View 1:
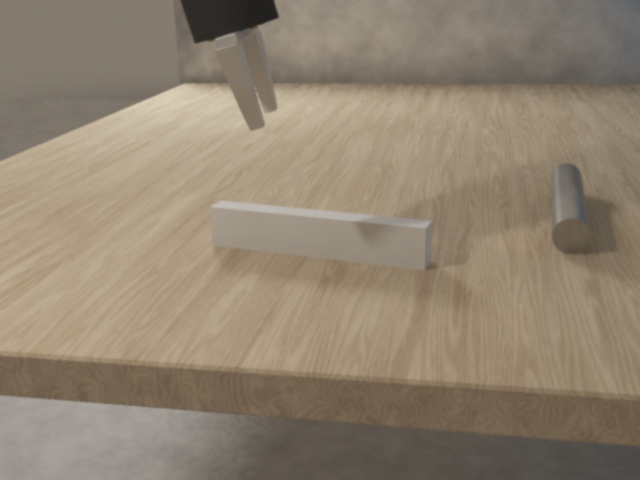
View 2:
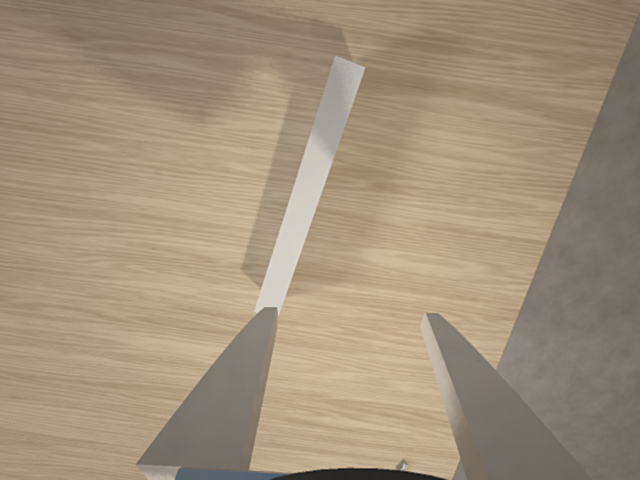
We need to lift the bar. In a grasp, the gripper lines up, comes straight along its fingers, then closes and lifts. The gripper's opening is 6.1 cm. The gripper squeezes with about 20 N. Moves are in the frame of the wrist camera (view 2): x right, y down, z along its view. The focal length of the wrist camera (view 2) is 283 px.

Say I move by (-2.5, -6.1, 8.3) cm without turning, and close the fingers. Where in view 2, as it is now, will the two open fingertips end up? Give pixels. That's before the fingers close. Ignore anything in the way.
(260, 198) and (345, 200)

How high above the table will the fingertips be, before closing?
1.2 cm

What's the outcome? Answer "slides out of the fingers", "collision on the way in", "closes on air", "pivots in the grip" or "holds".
holds

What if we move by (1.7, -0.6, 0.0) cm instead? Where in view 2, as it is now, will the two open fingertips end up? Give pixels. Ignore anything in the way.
(317, 298) and (462, 304)

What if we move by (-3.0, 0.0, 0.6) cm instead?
(213, 310) and (350, 315)

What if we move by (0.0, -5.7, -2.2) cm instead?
(268, 166) and (445, 170)

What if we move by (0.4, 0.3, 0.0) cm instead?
(288, 320) and (432, 326)

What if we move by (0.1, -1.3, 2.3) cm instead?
(286, 275) and (407, 279)

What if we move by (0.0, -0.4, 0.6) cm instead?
(279, 300) and (417, 305)

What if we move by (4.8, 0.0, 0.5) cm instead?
(387, 310) and (527, 315)

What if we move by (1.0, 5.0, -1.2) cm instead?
(299, 453) and (461, 462)
